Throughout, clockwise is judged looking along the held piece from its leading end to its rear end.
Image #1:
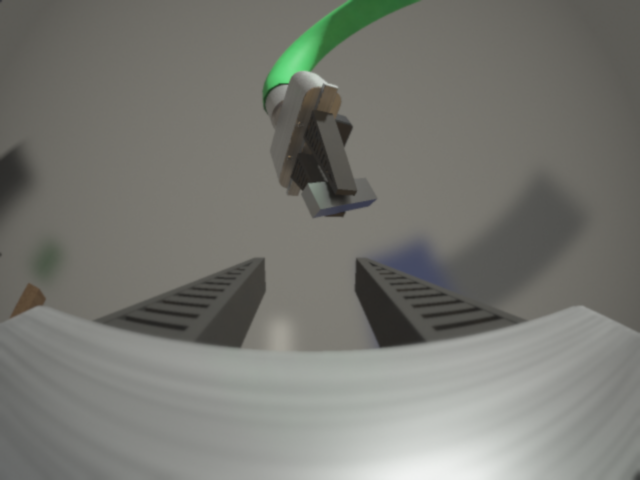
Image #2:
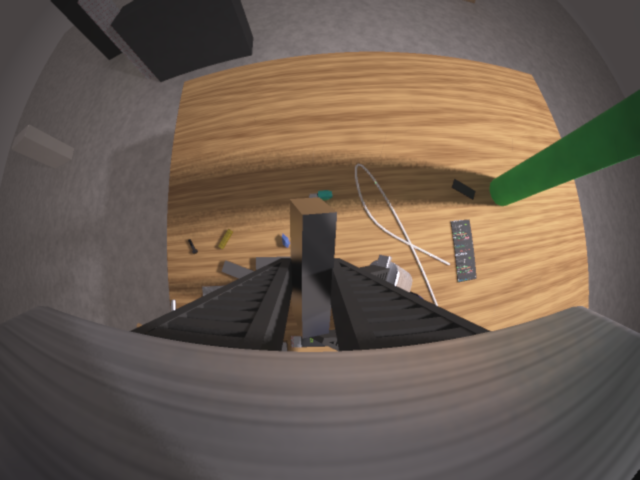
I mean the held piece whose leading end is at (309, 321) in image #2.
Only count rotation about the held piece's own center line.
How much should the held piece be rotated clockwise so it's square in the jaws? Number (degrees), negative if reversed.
-16

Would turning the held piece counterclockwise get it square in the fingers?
Yes
